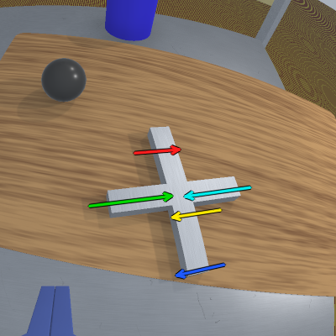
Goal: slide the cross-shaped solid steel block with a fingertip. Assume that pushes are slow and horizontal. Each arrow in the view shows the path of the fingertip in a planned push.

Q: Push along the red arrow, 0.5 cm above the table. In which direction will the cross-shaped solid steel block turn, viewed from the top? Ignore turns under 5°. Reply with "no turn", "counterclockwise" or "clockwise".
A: clockwise
